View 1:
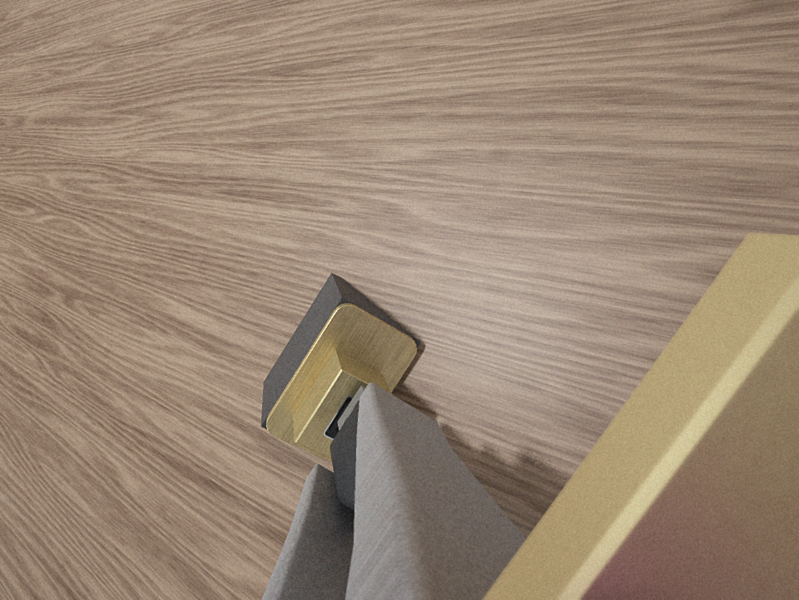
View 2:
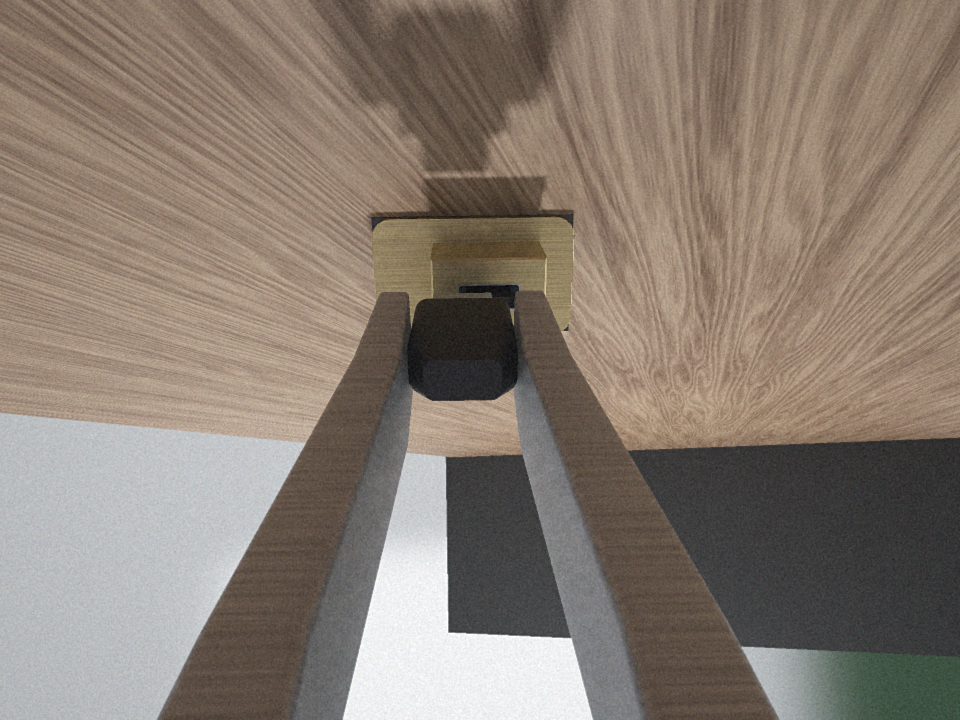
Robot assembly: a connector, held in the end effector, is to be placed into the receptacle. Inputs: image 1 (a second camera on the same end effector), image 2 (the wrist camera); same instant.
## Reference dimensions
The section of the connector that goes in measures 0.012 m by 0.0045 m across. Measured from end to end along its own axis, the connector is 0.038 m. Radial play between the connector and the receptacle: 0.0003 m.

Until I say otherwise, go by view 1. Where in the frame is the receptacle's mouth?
(344, 419)

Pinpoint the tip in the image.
(355, 407)

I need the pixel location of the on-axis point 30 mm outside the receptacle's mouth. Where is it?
(359, 482)

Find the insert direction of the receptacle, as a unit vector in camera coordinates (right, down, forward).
[-0.21, -0.26, 0.94]

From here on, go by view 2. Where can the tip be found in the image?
(462, 303)

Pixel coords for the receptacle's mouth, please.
(489, 297)

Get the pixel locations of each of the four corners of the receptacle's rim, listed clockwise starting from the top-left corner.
(458, 285), (519, 284), (518, 308), (459, 309)

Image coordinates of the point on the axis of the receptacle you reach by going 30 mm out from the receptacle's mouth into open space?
(496, 350)

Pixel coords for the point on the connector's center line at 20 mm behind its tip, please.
(462, 337)

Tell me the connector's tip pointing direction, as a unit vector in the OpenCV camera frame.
[-0.03, -0.39, 0.92]

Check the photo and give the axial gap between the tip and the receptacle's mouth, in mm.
3

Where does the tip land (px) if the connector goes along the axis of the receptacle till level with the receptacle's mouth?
(462, 298)

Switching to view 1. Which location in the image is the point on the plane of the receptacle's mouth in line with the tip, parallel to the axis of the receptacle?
(354, 402)

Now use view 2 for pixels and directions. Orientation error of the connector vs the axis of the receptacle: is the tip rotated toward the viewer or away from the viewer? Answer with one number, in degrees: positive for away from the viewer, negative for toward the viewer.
0

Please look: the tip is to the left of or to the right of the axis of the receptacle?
Left

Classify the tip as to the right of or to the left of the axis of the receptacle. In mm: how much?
6 mm left

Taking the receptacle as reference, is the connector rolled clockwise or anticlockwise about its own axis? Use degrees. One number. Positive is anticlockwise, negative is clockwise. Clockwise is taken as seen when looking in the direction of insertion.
0
